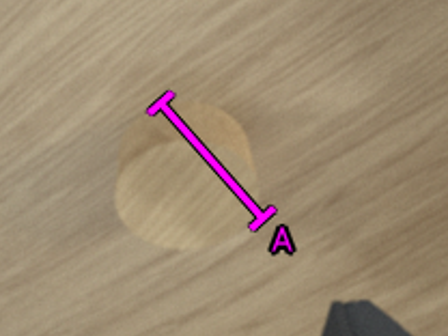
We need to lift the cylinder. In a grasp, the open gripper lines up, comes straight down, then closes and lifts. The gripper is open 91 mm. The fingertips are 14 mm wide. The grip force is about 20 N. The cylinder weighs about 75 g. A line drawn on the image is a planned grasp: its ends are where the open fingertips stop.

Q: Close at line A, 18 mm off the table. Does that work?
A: Yes.
